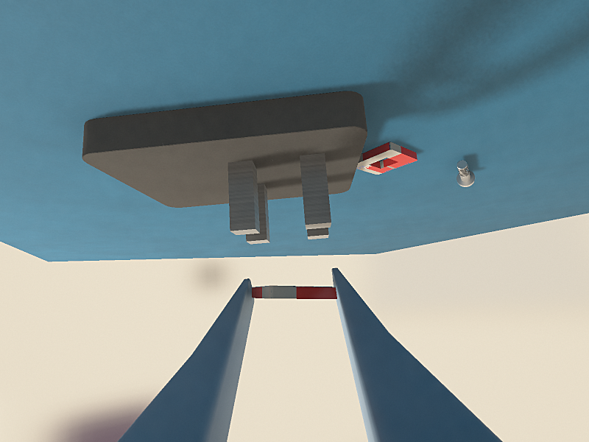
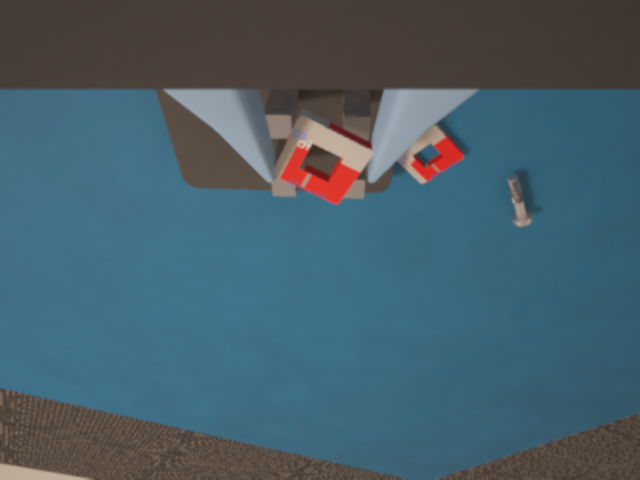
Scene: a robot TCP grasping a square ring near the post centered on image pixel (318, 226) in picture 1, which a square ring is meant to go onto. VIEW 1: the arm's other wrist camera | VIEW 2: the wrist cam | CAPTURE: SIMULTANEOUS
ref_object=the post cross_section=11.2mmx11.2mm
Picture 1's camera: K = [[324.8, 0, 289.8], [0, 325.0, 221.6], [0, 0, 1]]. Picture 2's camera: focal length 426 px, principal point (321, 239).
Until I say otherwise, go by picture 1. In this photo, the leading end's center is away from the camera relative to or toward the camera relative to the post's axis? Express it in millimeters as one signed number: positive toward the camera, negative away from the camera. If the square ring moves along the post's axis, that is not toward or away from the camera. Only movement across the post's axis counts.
3.8
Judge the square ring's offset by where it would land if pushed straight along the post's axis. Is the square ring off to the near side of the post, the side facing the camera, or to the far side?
near
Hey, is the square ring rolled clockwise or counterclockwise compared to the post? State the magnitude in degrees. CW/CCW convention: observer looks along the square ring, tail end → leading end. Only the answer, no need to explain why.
26° clockwise
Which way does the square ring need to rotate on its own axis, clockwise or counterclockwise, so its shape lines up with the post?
counterclockwise
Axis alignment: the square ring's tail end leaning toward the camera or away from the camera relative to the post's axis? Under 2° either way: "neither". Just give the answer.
neither
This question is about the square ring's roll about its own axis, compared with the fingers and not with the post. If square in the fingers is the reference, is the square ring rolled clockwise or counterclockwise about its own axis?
clockwise
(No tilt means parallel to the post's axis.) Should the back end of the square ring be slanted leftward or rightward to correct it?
It should be slanted rightward.
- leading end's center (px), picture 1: (292, 286)
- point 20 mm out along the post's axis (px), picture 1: (322, 271)
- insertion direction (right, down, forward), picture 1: [-0.07, -0.98, 0.20]
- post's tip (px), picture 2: (356, 128)
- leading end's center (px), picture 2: (322, 156)
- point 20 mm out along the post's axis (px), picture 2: (356, 157)
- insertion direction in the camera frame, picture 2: [0.05, -0.73, 0.68]
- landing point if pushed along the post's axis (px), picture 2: (325, 119)
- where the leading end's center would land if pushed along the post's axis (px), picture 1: (288, 226)
